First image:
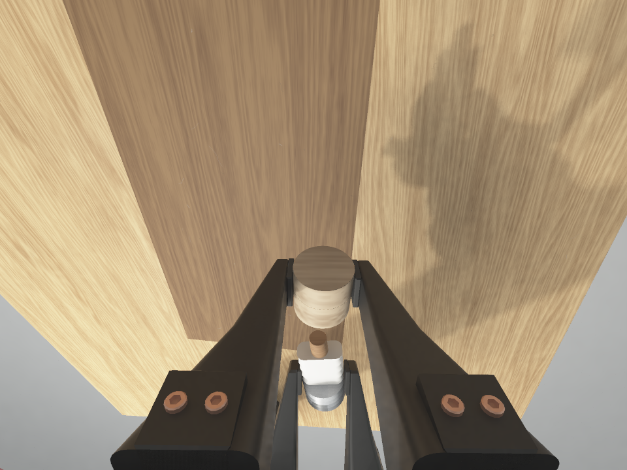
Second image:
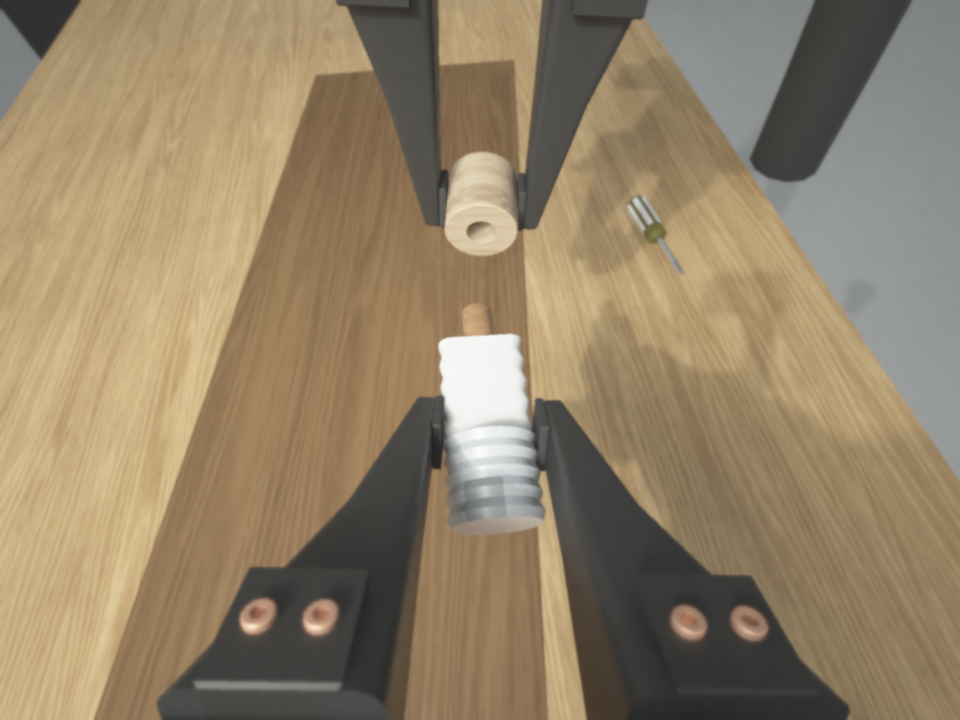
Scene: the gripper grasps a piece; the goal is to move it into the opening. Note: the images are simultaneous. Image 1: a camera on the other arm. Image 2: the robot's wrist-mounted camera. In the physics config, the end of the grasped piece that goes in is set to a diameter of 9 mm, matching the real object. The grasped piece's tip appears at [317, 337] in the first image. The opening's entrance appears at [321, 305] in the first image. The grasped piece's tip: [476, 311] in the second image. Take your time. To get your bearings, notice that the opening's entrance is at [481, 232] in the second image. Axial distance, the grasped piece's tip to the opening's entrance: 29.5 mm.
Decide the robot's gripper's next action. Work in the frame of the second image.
Swing the piece's rear end 6 deg to the left, pivoting on its tip. Move the piece 0.7 mm to the right and 2.3 mm nearer to the camera. Then push it straight in.
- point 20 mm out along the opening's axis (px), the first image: [319, 331]
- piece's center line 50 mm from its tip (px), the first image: [324, 382]
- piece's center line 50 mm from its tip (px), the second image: [492, 474]
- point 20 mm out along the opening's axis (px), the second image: [479, 281]
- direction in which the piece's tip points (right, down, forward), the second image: [-0.08, -0.88, 0.47]
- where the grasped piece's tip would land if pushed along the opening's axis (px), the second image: [478, 237]
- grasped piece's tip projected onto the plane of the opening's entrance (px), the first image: [319, 300]

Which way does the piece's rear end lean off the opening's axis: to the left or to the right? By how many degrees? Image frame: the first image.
right, 6 deg

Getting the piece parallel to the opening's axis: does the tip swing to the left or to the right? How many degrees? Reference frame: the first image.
right, 6 deg

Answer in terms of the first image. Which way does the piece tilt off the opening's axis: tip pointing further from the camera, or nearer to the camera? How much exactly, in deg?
nearer, 1 deg
